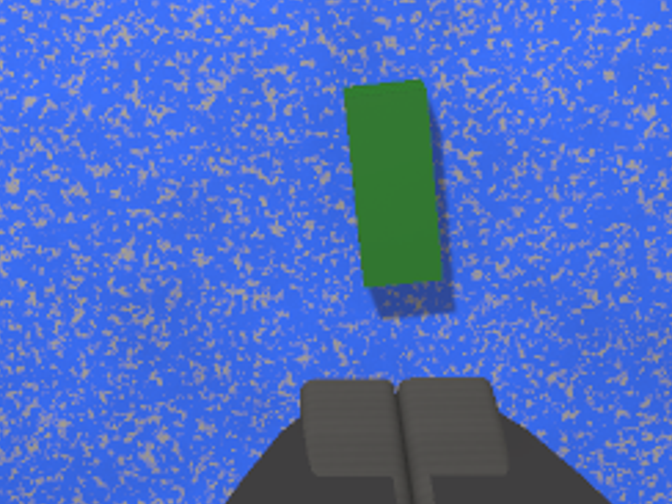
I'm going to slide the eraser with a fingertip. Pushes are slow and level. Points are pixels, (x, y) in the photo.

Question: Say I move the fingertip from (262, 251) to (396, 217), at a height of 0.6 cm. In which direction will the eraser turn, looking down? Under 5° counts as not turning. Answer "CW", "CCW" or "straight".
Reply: CCW
